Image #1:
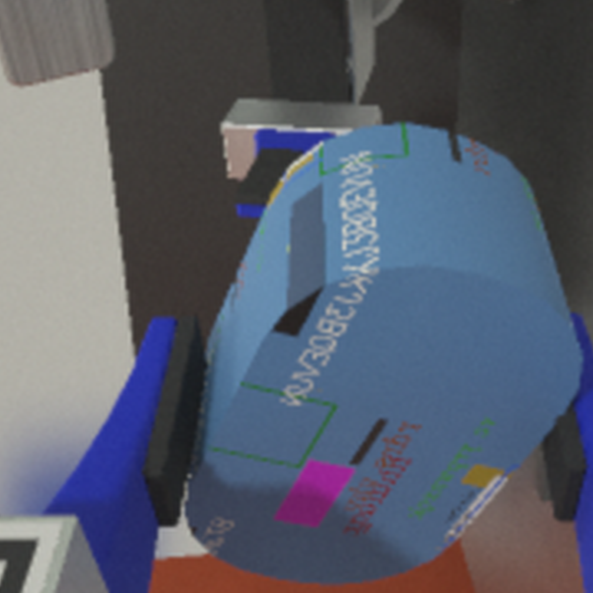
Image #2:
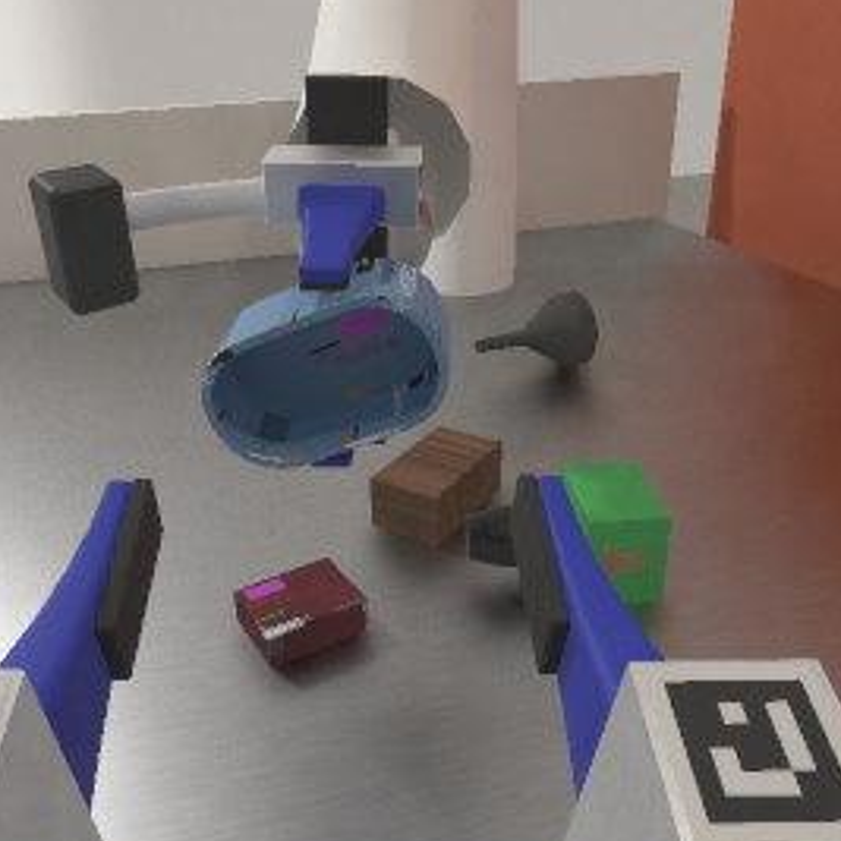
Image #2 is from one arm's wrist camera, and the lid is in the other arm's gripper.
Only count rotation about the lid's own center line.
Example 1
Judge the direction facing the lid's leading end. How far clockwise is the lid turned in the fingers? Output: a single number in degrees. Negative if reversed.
-24
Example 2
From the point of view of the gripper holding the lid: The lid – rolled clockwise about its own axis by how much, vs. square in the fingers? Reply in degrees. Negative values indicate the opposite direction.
24
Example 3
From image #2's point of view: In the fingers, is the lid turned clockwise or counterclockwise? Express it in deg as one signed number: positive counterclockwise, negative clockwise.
24
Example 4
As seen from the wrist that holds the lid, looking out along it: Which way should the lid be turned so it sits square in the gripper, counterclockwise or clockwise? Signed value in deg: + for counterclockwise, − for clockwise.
24
